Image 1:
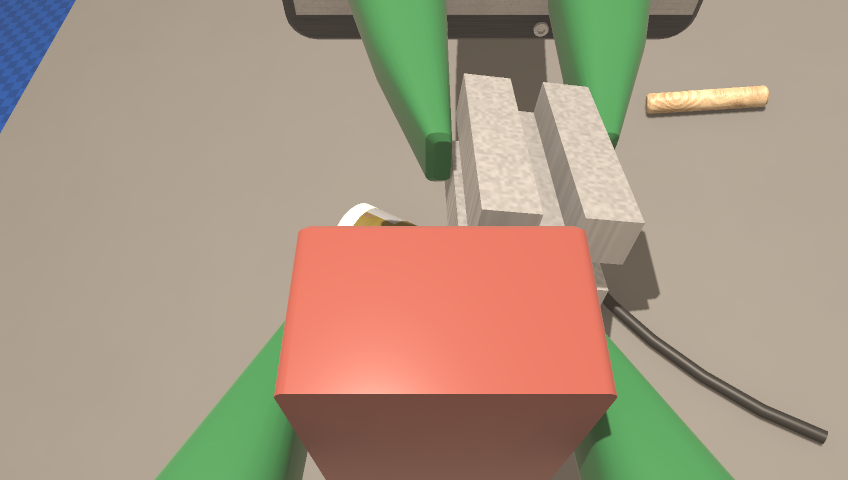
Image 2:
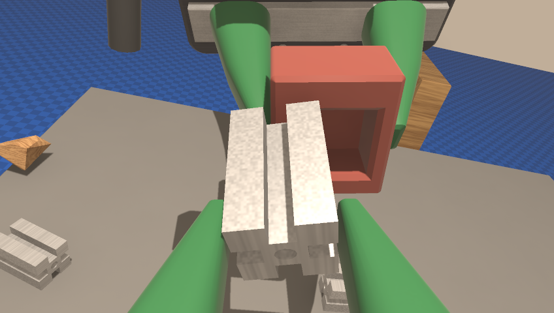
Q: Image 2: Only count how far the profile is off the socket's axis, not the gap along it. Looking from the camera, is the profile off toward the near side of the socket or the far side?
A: Near side
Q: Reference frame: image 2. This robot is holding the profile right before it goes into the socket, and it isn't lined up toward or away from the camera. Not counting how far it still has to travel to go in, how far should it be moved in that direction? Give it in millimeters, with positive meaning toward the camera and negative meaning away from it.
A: -10.3 mm
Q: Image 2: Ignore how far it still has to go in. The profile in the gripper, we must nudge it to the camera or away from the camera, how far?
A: Away from the camera, 10.3 mm.
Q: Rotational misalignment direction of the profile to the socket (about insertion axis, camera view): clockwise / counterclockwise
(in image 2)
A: counterclockwise
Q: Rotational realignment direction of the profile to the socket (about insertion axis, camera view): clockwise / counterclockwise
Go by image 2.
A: clockwise
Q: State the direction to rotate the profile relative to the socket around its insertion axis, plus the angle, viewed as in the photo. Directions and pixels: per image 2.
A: clockwise, 7°
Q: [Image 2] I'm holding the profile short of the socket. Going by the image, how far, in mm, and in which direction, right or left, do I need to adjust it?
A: 19.3 mm, right
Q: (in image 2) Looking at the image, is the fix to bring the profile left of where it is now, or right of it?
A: The fix is to bring it right.
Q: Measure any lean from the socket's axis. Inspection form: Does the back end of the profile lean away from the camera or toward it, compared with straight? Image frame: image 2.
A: The back end leans 11° away from the camera.
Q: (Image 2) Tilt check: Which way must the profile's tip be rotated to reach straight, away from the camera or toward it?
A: The tip must be rotated 11° away from the camera.
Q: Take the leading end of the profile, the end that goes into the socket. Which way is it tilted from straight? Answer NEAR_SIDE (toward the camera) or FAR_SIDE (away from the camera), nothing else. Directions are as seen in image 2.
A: NEAR_SIDE
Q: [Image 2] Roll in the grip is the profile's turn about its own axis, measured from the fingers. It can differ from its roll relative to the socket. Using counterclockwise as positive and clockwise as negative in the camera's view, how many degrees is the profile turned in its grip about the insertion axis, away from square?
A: +7°
